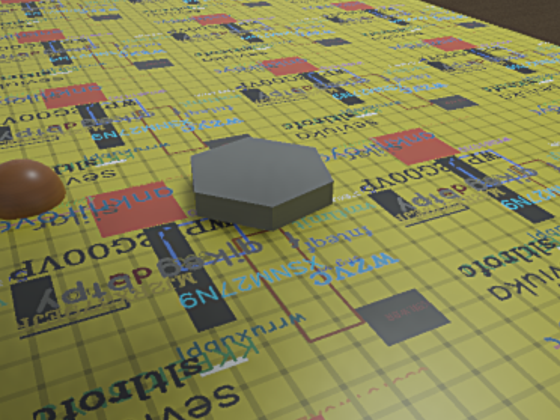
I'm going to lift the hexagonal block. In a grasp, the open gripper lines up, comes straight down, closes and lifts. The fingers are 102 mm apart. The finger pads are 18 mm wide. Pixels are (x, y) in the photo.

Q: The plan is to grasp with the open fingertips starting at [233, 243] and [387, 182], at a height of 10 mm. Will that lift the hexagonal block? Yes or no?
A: No
